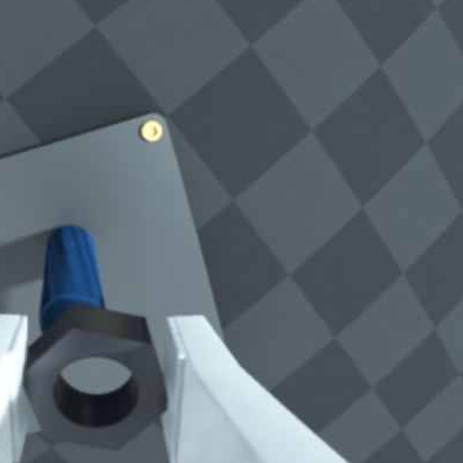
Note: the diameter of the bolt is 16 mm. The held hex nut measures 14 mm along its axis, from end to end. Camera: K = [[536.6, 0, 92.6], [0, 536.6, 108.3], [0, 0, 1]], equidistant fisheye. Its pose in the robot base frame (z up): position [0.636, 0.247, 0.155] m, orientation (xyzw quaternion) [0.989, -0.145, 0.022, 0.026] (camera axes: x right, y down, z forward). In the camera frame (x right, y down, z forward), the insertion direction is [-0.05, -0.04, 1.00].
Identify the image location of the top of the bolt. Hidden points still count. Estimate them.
(73, 324)

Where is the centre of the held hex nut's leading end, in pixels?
(96, 362)

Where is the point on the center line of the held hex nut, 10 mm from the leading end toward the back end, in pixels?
(96, 385)

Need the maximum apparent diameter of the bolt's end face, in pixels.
63

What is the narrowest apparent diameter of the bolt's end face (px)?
55

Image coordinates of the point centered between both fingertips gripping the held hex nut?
(95, 369)

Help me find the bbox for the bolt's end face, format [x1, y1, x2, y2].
[41, 295, 104, 351]

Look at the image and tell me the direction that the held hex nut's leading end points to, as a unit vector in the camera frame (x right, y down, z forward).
[0.01, -0.01, 1.00]

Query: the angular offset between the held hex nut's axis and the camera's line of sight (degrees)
28

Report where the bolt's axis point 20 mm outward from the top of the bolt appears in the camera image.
(75, 367)

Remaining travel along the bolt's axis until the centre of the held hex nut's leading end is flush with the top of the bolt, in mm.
10.9 mm

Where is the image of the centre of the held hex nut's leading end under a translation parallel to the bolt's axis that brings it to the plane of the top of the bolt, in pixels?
(93, 339)

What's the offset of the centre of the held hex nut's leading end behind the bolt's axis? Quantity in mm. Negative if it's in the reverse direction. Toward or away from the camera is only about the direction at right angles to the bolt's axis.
4.4

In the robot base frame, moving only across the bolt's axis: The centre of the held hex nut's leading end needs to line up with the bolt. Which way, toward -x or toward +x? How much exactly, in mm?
3.3 mm -x

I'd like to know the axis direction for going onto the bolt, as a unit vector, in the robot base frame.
[0.00, 0.00, -1.00]

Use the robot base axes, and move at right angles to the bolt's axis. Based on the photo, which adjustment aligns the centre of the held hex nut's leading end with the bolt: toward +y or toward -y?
+y
